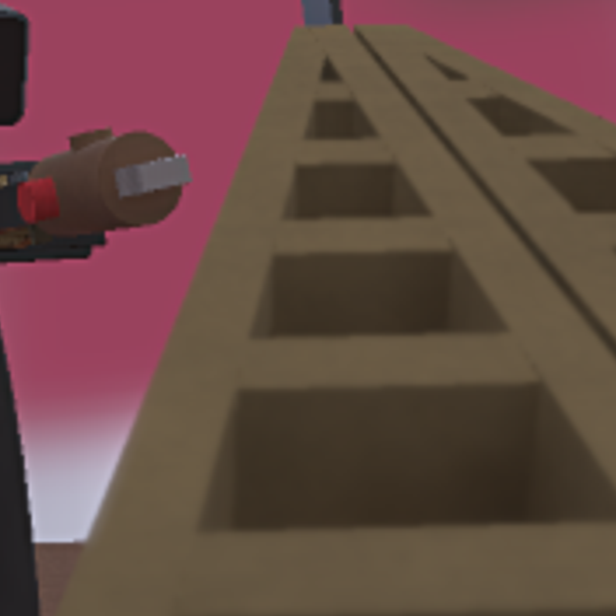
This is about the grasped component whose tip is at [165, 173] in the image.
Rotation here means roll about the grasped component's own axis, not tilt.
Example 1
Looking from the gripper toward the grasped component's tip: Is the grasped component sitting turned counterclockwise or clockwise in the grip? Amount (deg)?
clockwise, 9.0 degrees

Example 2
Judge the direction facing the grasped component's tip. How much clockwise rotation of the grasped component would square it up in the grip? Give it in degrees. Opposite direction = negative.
9.0

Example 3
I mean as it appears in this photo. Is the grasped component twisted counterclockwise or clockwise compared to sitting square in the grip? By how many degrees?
counterclockwise, 9.0 degrees
